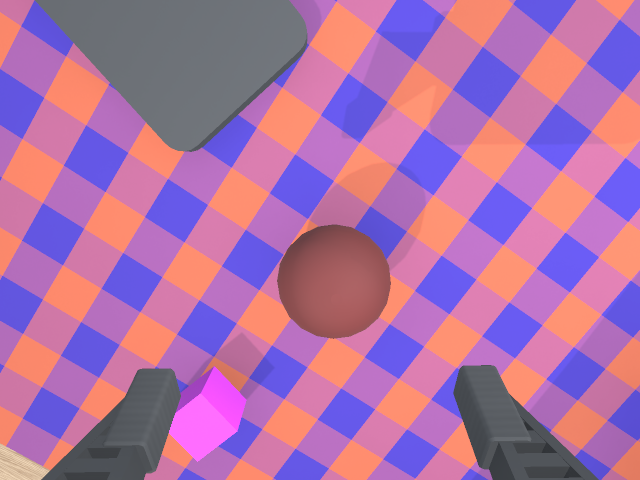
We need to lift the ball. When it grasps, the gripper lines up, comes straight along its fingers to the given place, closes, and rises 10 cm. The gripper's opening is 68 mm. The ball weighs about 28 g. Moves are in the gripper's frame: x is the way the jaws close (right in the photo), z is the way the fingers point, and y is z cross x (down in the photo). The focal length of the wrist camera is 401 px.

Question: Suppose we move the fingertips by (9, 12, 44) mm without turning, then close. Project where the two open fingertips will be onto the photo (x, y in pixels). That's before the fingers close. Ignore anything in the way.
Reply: (246, 303) and (438, 302)

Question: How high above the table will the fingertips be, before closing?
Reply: 41 mm

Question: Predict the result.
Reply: It slips out of the fingers as they lift.
